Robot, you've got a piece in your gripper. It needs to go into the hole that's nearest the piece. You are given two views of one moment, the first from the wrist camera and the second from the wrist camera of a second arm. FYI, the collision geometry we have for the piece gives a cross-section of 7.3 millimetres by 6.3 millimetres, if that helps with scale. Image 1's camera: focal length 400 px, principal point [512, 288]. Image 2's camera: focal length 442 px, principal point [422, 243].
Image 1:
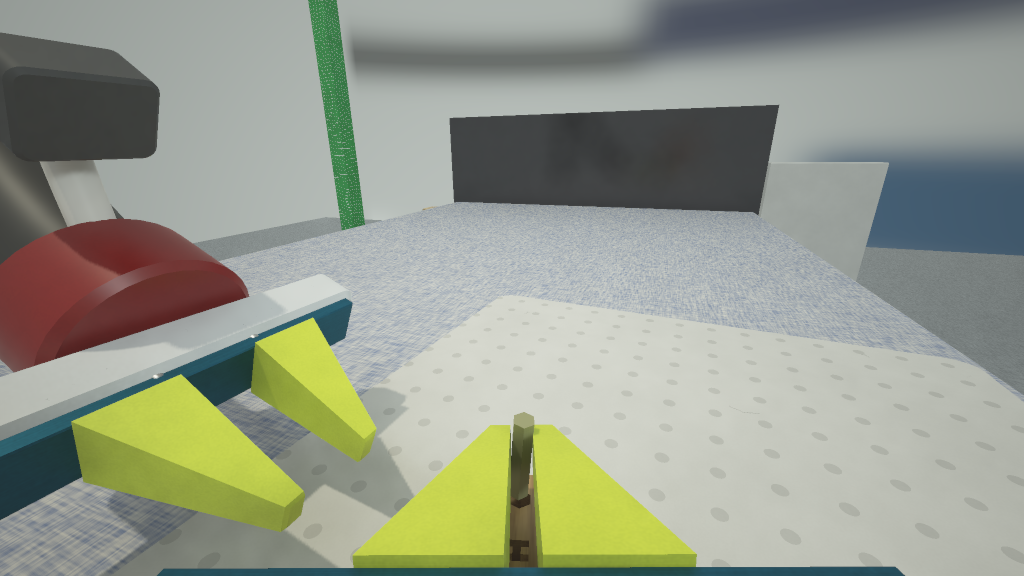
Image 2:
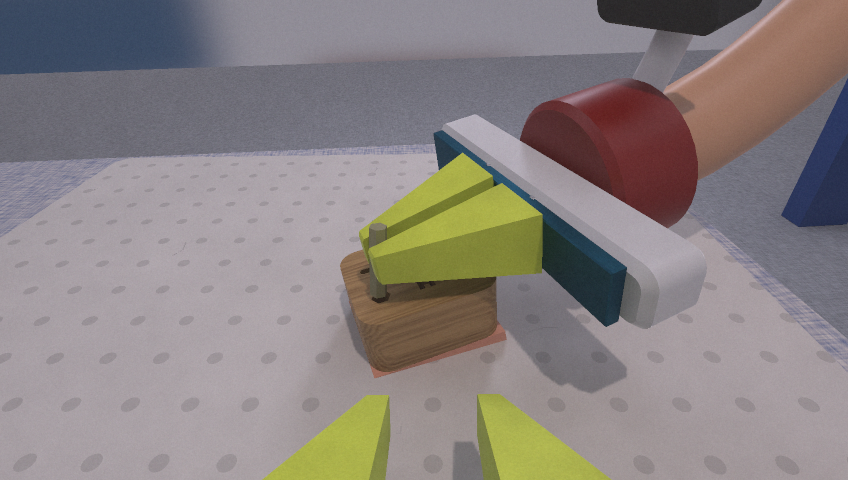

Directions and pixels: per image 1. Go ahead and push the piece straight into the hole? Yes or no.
No. Tilt the piece's rear end 3° left and 11° farther from the camera, pivoting on its tip. Turn it 3° clockwise, as seen from its rear end. Move the piece 0.5 mm right and 0.8 mm closer to the camera. Then guide it straight in.
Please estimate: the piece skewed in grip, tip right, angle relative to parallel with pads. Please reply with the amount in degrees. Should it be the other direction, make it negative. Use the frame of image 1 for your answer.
-4
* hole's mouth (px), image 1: [519, 499]
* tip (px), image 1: [518, 490]
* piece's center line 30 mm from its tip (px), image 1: [523, 423]
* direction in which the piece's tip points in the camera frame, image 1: [-0.05, 0.91, 0.41]
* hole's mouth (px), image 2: [380, 296]
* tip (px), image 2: [378, 293]
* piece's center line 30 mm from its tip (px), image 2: [377, 229]
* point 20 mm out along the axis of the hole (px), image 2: [372, 259]
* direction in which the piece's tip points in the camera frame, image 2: [-0.04, 0.88, 0.47]
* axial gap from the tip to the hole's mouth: 2.6 mm
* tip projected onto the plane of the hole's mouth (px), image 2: [379, 298]
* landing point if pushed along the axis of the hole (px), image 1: [518, 497]
